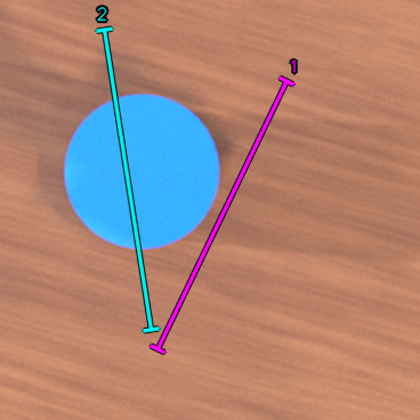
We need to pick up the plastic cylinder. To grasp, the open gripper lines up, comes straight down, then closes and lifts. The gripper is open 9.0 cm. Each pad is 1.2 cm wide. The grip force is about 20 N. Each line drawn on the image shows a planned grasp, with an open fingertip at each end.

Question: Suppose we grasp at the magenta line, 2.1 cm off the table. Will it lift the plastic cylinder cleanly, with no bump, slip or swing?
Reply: No.
